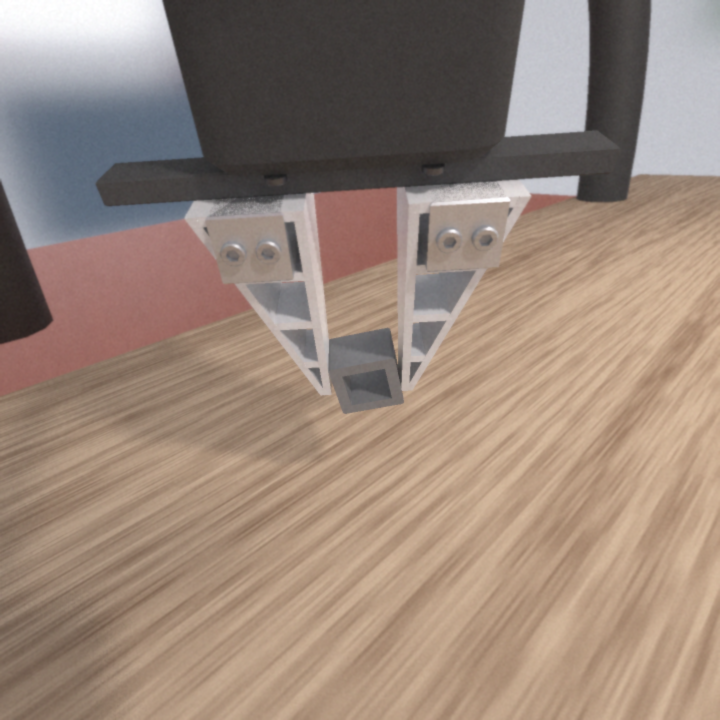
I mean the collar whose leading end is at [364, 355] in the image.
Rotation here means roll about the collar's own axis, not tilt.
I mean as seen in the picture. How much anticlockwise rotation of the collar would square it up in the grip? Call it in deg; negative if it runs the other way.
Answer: -9
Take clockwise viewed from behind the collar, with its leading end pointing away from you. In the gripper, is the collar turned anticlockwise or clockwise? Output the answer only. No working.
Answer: Anticlockwise
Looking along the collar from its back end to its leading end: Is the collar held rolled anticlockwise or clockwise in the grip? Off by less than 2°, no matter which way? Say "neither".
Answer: Anticlockwise
